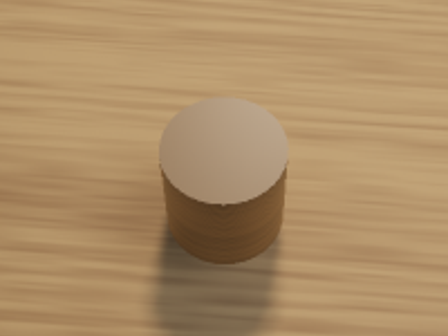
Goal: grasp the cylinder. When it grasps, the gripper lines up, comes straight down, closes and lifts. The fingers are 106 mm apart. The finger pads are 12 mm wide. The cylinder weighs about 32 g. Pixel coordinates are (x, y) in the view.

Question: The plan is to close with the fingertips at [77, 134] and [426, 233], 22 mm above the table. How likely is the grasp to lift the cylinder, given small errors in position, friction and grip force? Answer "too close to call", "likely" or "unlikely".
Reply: likely
